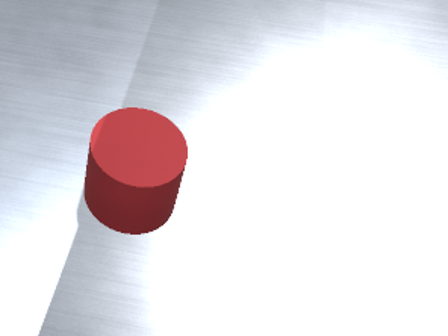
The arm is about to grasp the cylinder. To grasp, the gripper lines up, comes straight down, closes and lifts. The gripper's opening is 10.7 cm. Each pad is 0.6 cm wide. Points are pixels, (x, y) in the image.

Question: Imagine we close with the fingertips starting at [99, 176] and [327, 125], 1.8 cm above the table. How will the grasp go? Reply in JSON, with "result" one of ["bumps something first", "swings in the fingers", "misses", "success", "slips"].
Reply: {"result": "bumps something first"}
